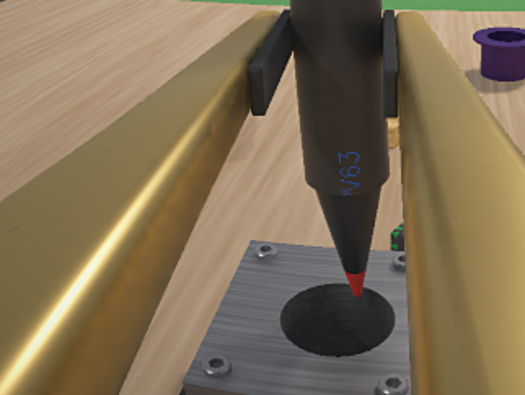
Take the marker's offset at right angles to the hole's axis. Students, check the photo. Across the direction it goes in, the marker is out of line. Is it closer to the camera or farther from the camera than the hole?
Farther
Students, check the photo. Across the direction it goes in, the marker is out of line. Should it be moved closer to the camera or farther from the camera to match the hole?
Closer
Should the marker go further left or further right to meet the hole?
left
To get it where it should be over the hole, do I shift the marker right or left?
left
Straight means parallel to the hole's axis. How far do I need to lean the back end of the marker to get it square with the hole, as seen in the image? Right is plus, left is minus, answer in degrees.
2.4°
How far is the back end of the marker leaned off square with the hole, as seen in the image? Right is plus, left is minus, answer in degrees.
-2.4°
